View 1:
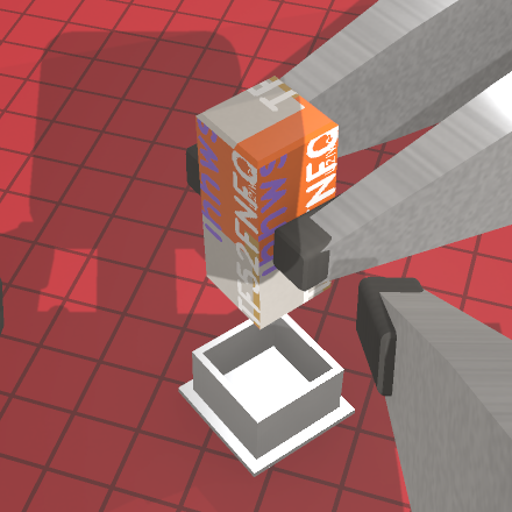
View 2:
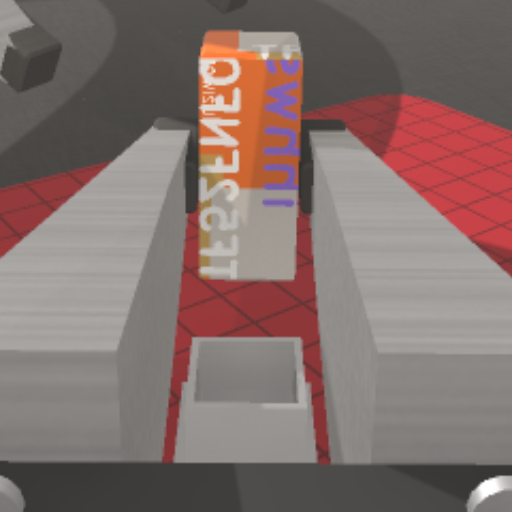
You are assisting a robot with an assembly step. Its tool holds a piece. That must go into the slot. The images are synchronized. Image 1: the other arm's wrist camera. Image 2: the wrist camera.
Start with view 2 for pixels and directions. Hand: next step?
It's lined up and straight, so slide it straight in.
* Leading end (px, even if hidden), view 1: (268, 284)
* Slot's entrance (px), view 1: (267, 360)
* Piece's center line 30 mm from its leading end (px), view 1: (266, 145)
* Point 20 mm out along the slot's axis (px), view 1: (270, 284)
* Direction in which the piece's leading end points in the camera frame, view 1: [0.06, 0.68, 0.73]
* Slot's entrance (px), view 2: (246, 370)
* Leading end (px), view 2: (247, 260)
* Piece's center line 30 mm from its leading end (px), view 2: (250, 77)
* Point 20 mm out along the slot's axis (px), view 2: (247, 263)
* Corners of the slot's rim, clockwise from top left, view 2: (199, 340), (293, 341), (298, 403), (193, 402)
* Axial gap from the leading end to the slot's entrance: 20 mm
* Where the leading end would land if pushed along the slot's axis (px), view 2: (246, 368)
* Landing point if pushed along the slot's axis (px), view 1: (265, 362)
